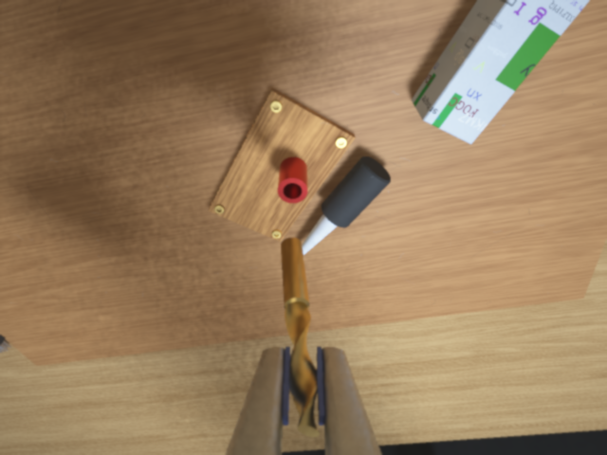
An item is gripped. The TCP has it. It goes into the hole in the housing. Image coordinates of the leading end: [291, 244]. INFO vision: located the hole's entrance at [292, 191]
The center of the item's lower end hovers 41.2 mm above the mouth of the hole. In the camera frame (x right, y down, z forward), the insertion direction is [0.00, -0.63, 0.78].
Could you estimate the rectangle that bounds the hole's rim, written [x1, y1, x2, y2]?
[282, 183, 302, 199]

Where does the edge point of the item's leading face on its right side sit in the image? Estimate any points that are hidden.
[299, 243]

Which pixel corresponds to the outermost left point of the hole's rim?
[282, 190]

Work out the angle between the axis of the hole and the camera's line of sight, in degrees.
34

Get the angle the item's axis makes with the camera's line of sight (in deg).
41

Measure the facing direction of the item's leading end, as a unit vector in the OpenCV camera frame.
[-0.09, -0.62, 0.78]

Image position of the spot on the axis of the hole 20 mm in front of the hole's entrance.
[291, 214]

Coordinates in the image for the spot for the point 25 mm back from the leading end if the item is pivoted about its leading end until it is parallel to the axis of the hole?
[289, 287]

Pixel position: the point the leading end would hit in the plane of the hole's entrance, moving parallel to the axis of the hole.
[293, 191]

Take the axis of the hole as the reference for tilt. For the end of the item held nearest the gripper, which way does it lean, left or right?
right

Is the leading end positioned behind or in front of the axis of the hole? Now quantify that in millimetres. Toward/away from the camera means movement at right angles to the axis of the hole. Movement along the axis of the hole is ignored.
0.0 mm

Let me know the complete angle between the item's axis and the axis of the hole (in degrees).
5
